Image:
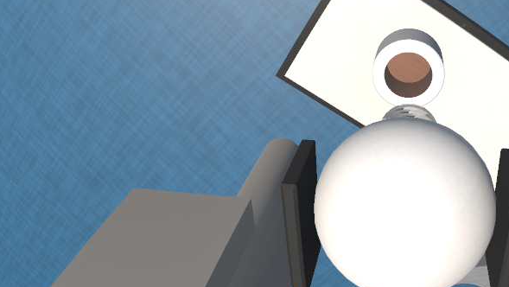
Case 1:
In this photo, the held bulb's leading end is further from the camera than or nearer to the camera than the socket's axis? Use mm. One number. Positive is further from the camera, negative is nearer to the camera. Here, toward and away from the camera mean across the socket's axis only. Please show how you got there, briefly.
Leading end at [408, 130], socket at [408, 75]
Gap along the axis ≈ 38.9 mm
Pushed straight in, it lands at [410, 76]
Its miss has a component of 0.7 px further from the camera
Scale that way ≈ 3.12 px/mm
Offset = 0.7 / 3.12 = 0.2 mm
Answer: 0.2

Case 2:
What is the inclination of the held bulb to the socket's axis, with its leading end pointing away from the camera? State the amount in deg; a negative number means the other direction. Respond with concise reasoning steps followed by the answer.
Leading end at [408, 130]
30 mm back along its center line: [405, 200]
If it were straight, that would be at [405, 200]
The difference has a component of 0.0 px nearer to the camera
At about 4.7 px/mm, that's 0.0 / 4.7 = 0.0 mm
Its back end leans asin(0.0 / 30) = 0° that way
Answer: 0
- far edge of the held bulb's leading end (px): [407, 155]
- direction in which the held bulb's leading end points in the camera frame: [0.06, -0.42, 0.90]
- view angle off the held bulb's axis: 25 degrees
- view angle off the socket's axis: 19 degrees
